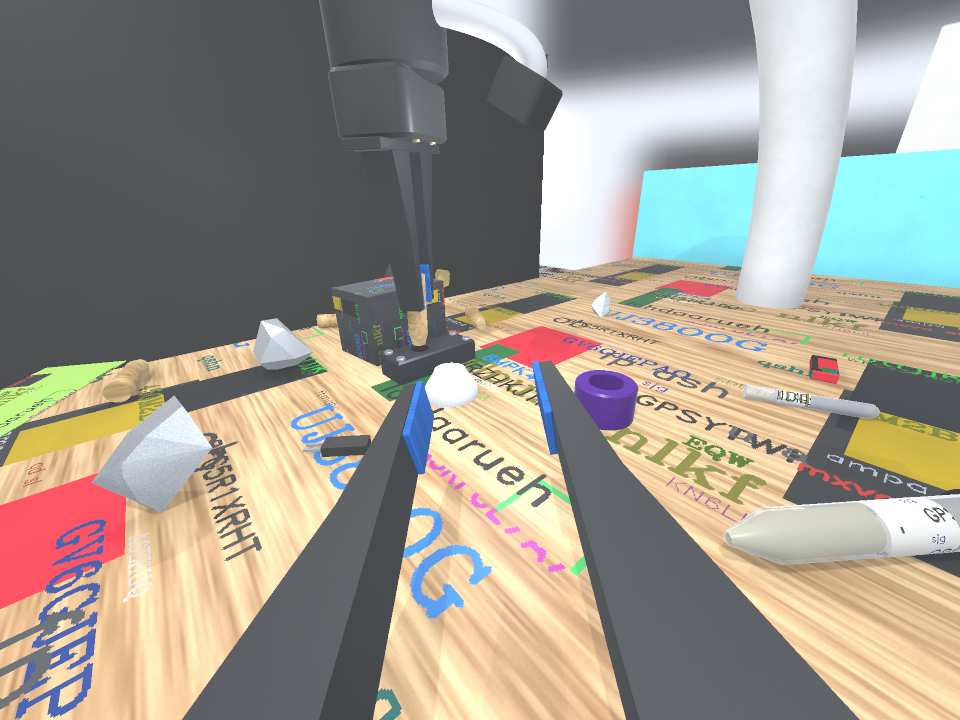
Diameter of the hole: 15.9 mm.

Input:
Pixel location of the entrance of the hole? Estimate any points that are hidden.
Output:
[419, 348]

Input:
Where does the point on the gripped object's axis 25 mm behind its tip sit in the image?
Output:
[417, 315]

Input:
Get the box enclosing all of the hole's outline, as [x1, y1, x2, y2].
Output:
[410, 345, 429, 351]

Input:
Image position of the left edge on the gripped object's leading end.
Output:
[412, 344]

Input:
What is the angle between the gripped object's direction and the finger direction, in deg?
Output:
4°

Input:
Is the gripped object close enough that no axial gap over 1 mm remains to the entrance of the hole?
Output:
No

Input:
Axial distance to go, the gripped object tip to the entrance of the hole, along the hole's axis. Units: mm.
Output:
4 mm

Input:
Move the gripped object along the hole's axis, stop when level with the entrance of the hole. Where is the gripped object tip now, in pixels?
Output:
[419, 347]

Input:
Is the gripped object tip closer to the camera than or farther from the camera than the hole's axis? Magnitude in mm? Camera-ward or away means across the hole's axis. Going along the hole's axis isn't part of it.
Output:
Unclear from this view: somewhere between 1 mm closer and 10 mm farther. I'd look again from closer, or from another side.

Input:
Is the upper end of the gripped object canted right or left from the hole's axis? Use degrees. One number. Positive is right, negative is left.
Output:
2

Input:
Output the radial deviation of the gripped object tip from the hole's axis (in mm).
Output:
1 mm
